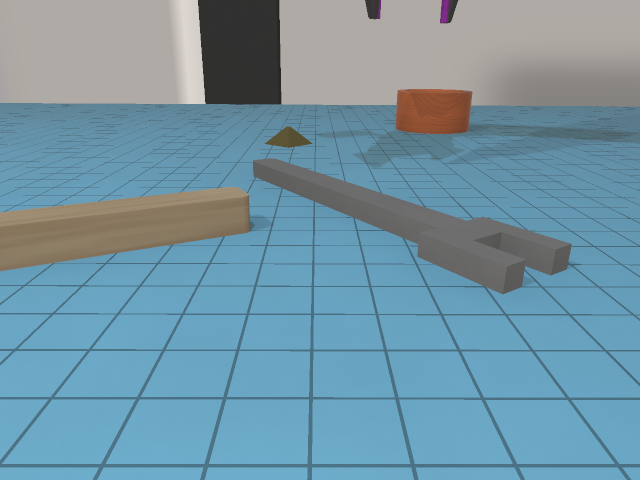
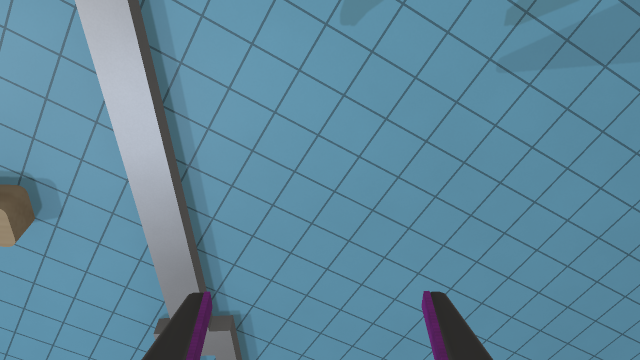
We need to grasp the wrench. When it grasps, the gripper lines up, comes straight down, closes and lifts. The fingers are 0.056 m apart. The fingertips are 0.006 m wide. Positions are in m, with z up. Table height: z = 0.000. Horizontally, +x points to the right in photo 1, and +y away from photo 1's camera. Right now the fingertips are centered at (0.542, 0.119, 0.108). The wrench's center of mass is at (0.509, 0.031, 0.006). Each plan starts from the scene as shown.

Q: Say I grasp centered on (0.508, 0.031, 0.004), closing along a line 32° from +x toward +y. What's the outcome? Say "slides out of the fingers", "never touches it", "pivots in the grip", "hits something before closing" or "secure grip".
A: secure grip

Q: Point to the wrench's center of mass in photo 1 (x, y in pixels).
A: (367, 205)

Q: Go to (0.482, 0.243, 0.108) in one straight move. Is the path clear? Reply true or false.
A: true
